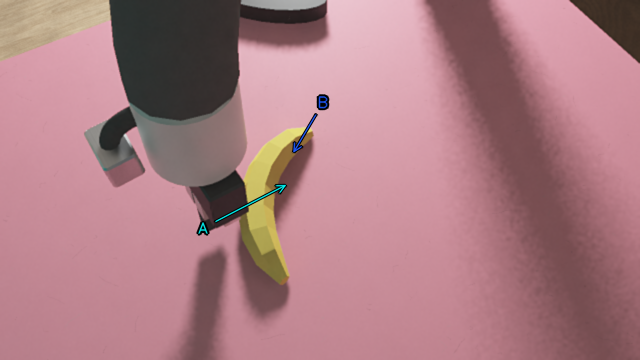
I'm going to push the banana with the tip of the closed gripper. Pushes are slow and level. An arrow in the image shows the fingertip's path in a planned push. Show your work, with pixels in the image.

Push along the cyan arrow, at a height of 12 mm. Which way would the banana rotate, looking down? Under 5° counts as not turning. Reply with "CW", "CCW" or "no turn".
Center of mass: (267, 193)
Path: (215, 221) to (285, 185)
Looking along the push, its line passes 2 mm right of the center of mass.
The fingertip meets that side 33° from head-on, so it slides along it, and the force ends up right of the center of mass.
That turns it counterclockwise.
Answer: CCW
